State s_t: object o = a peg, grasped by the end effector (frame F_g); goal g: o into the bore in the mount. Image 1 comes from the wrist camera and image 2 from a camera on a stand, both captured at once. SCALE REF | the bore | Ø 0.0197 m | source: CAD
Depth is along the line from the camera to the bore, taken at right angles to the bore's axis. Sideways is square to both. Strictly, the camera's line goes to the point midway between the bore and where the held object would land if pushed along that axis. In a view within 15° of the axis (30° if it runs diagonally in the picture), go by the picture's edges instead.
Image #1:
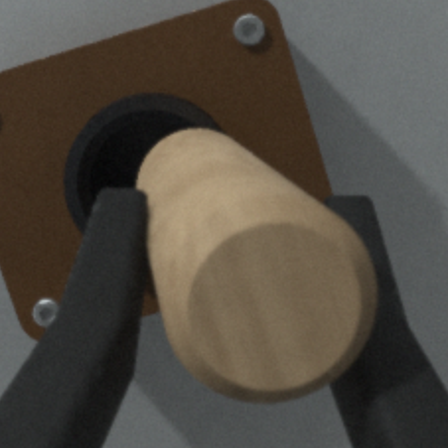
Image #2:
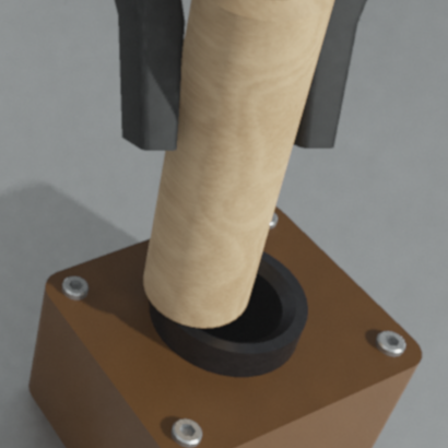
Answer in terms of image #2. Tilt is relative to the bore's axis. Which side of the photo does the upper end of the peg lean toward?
The left.
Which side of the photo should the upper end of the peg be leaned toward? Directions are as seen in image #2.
The right.
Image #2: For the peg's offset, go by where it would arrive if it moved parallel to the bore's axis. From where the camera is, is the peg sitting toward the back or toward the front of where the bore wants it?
front
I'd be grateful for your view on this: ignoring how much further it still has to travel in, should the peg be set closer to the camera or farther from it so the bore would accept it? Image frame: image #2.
farther
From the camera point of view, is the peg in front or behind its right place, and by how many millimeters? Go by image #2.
In front, 4 mm
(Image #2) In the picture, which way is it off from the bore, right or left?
left
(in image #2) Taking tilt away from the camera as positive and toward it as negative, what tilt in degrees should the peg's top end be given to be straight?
+4°
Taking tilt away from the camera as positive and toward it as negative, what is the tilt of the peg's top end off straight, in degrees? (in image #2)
-4°
